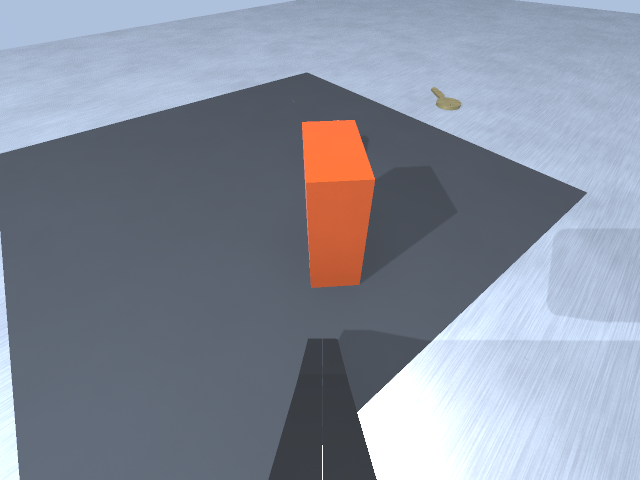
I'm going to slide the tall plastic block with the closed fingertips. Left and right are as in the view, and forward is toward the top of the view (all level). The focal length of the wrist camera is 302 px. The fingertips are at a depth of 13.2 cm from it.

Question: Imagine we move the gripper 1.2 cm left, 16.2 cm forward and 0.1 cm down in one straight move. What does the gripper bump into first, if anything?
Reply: The tall plastic block
